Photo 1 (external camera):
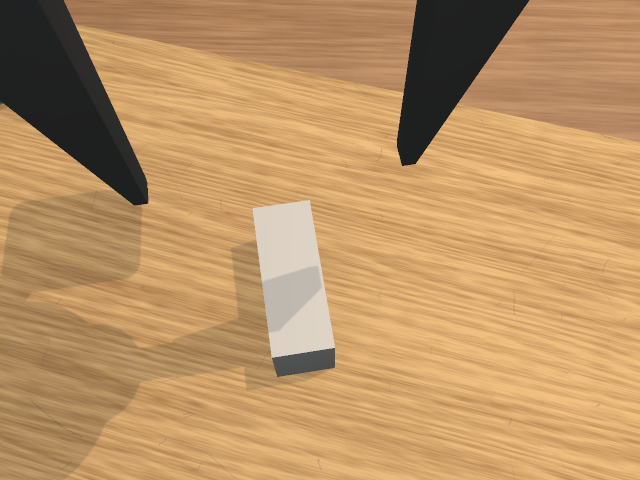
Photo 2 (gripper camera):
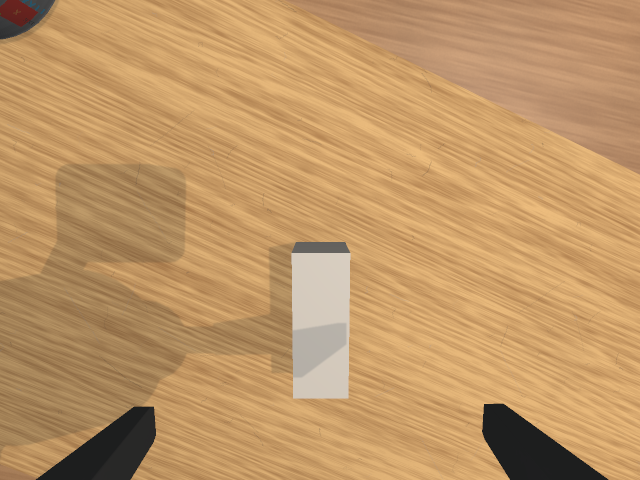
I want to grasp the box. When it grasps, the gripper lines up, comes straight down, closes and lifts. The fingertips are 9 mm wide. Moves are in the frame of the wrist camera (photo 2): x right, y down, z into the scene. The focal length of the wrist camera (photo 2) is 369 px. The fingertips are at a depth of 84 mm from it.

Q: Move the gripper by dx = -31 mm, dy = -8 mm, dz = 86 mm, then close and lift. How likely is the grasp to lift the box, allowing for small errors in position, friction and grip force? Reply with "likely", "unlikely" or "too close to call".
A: unlikely

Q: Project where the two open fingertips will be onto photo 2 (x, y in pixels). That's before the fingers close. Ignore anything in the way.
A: (171, 312) and (333, 311)

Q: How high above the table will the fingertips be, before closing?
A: 7 mm

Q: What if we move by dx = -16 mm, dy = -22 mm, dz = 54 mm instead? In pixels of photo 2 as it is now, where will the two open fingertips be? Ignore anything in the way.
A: (176, 290) and (377, 289)

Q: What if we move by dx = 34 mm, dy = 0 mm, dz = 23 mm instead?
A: (306, 381) and (563, 379)

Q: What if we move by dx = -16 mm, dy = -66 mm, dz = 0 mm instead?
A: (85, 133) and (413, 131)
